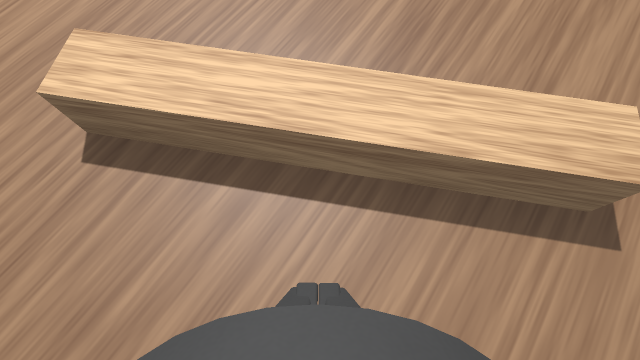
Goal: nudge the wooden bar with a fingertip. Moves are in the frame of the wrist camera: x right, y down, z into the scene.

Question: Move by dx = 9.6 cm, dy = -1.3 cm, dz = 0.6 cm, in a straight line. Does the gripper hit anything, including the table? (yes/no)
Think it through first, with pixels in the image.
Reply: Path of the gripper's tip: (318, 301) to (594, 257)
Height above the table: 1.3 cm to 1.3 cm
Nothing is in the way.
Answer: no

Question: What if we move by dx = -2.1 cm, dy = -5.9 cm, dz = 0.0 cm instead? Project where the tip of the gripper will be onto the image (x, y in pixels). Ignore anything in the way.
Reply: (255, 122)

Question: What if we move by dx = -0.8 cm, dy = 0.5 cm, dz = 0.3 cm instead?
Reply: (295, 311)
